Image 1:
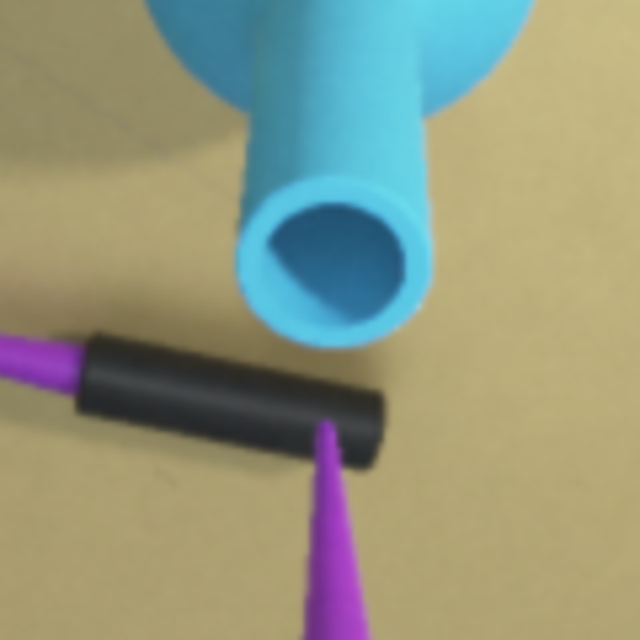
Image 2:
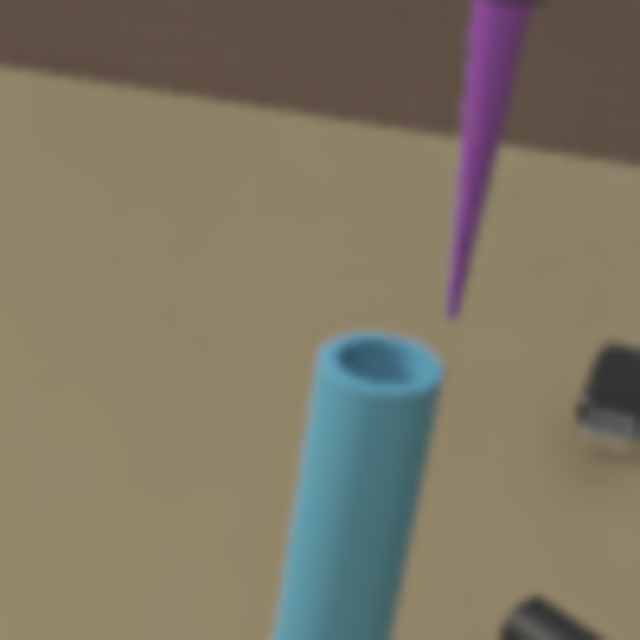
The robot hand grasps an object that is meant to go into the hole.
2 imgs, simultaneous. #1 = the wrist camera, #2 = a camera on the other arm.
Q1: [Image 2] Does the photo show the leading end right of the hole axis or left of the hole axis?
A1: Right

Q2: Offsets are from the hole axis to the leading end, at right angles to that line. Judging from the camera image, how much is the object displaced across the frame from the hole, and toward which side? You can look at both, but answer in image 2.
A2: 9 mm toward the right

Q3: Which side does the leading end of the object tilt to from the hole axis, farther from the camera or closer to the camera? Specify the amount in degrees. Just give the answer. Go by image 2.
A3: Closer, 3°

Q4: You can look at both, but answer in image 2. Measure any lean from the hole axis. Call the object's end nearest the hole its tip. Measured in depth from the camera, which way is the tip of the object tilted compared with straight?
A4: Toward the camera

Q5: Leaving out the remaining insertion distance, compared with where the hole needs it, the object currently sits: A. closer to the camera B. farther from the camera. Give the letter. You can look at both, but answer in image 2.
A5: B

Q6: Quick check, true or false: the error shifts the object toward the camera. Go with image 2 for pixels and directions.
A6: False
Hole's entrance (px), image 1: [333, 266]
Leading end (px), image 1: [325, 428]
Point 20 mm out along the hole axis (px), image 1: [331, 388]
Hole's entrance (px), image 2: [382, 361]
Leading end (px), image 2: [451, 319]
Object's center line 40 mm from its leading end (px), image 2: [494, 59]
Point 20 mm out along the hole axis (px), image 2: [404, 237]
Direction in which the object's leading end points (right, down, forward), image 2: [-0.04, 0.85, 0.53]
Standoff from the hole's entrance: 1 mm
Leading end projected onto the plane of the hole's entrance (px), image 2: [450, 325]
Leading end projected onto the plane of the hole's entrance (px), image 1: [325, 421]

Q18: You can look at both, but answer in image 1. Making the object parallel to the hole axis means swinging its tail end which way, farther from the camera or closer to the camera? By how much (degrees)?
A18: Closer, 2°

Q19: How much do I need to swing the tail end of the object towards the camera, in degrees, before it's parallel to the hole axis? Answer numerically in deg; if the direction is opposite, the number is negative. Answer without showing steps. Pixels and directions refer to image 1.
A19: 2
